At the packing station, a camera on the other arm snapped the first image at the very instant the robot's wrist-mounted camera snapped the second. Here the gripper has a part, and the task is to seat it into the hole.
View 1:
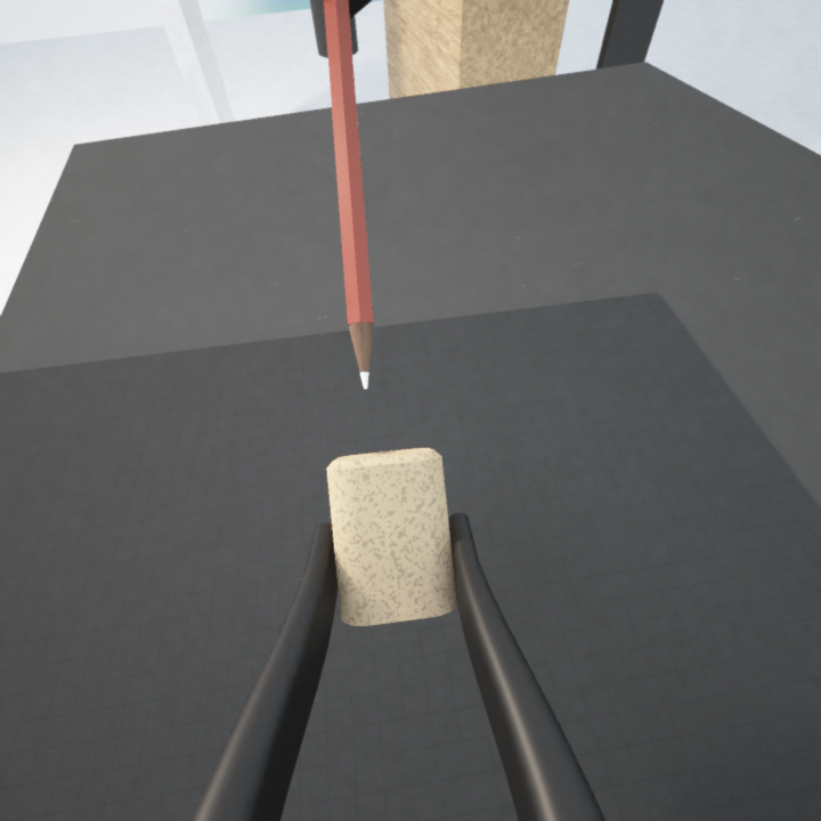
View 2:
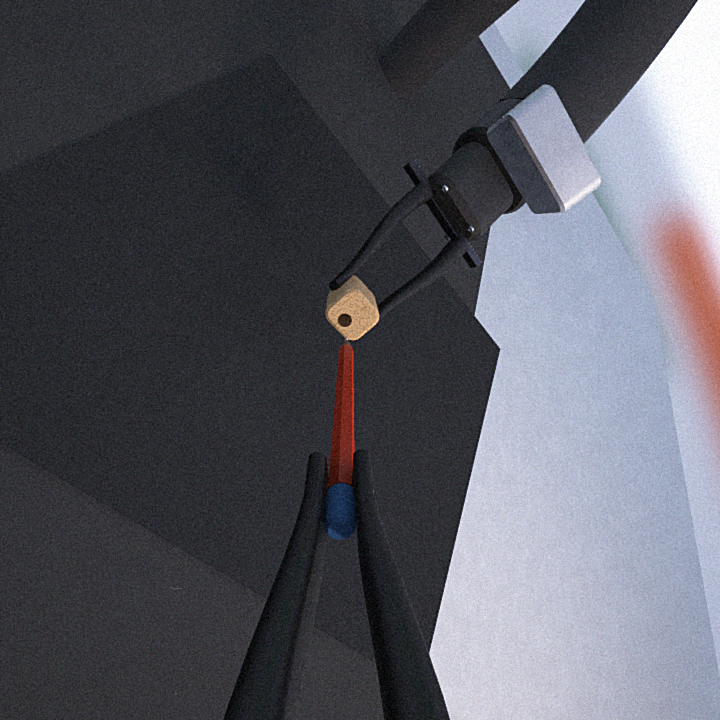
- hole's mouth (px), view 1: (387, 452)
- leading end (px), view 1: (365, 388)
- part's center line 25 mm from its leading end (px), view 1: (359, 304)
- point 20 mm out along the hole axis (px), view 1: (380, 383)
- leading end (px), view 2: (346, 338)
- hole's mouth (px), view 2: (344, 320)
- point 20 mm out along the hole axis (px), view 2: (344, 331)
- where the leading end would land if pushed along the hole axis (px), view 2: (346, 328)
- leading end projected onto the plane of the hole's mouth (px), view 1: (372, 453)
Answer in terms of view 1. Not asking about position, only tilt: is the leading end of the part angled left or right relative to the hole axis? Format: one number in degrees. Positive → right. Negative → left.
-1
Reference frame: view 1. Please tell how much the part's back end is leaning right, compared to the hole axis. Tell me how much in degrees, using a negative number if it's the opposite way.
1
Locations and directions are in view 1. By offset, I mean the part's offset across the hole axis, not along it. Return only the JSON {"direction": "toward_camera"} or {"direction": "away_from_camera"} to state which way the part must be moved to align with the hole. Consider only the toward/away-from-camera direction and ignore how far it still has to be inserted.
{"direction": "toward_camera"}
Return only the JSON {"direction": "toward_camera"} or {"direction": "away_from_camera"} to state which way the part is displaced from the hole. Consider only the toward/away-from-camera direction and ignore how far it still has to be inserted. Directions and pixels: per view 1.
{"direction": "away_from_camera"}
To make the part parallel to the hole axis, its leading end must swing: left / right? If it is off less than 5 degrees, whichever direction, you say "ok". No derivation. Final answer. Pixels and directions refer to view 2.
ok
